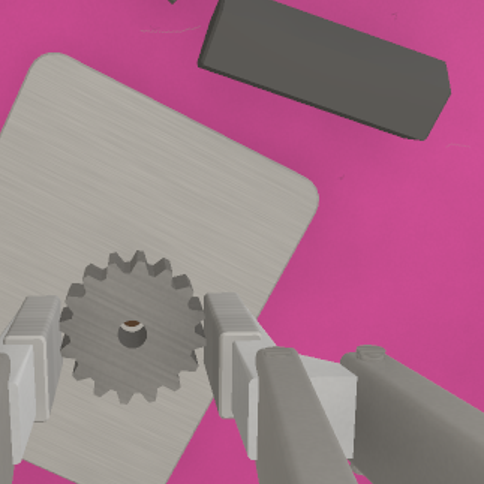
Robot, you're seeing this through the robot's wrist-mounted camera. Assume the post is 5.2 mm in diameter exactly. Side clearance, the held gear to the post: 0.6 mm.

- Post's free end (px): (131, 316)
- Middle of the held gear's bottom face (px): (132, 318)
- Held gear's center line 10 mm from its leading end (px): (132, 331)
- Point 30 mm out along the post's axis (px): (132, 358)
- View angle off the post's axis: 16°
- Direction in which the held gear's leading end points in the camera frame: [0.00, -0.22, 0.97]
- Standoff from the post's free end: 0.2 mm
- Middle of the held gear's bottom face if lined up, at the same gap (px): (131, 316)
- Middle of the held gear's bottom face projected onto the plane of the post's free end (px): (132, 318)
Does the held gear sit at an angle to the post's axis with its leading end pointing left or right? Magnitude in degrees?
0°
